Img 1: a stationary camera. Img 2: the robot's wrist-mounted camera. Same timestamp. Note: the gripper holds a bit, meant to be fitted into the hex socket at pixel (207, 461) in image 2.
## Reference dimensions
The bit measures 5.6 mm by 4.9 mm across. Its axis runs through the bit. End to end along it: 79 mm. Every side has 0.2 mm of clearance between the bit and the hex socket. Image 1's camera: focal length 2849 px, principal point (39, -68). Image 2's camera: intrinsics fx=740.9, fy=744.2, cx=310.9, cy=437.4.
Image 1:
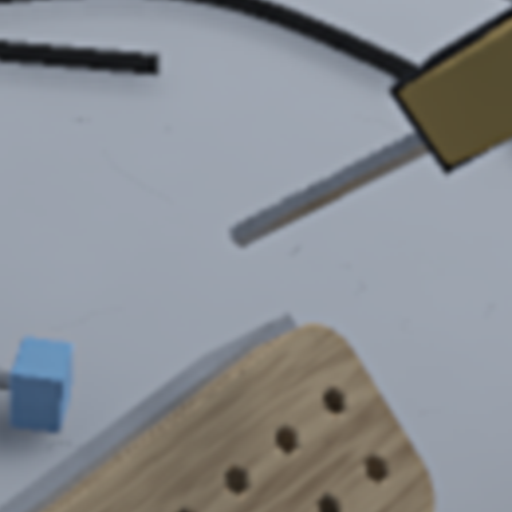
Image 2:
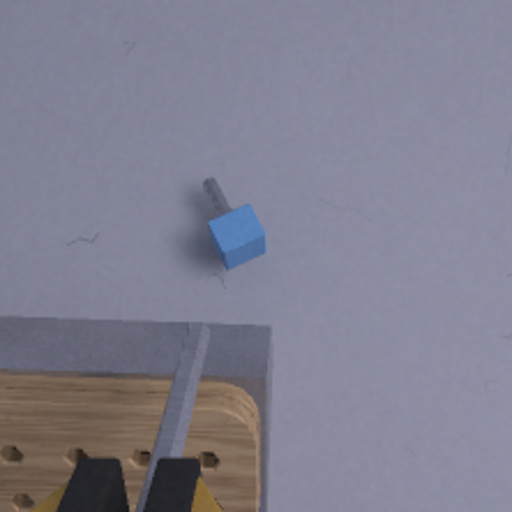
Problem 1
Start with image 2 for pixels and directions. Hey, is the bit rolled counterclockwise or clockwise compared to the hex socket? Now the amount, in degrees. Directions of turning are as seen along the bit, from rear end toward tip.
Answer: Unclear from this view: probably between 22° clockwise and 10° counterclockwise. I'd look again from closer, or from another side.
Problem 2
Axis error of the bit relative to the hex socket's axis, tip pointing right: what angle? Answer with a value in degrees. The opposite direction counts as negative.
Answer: 0
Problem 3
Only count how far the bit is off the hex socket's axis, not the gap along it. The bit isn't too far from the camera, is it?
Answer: No, it isn't.
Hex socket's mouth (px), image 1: (335, 401)
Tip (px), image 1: (238, 236)
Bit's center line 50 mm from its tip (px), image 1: (399, 152)
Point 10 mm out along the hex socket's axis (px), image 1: (367, 387)
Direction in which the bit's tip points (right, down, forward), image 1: [-0.58, 0.40, 0.71]
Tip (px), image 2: (198, 330)
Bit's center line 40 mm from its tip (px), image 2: (172, 432)
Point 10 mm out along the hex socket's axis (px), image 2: (202, 486)
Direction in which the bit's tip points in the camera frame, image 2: [0.00, -0.59, 0.80]
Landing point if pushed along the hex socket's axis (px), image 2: (199, 327)
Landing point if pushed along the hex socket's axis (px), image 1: (233, 238)
